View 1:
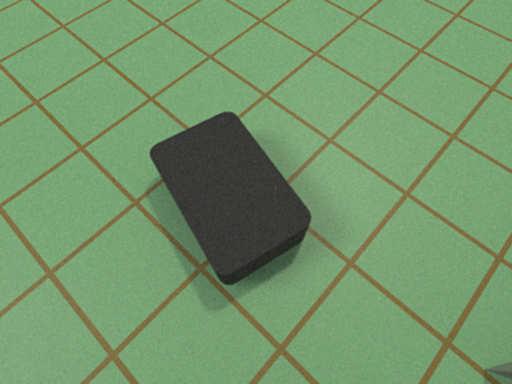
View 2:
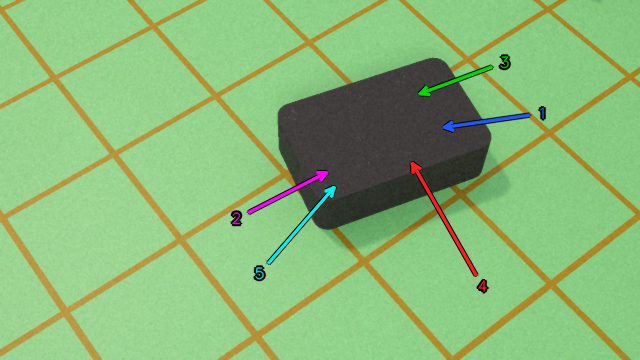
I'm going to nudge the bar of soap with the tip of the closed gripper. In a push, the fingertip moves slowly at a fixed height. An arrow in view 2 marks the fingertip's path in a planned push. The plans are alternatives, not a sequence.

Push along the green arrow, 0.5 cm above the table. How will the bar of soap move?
It slides, and turns counterclockwise by about 10° (seen from above).

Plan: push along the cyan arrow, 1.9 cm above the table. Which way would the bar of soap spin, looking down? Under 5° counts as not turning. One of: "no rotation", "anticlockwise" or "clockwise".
no rotation

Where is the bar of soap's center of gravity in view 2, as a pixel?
[381, 141]
